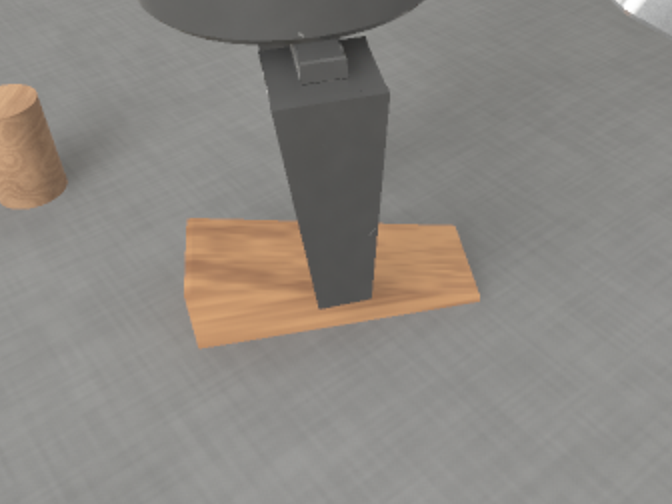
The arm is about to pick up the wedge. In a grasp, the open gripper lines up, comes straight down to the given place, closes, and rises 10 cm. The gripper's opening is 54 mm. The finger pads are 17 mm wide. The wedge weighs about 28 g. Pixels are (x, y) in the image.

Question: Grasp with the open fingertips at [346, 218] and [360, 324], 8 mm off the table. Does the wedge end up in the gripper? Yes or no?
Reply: Yes
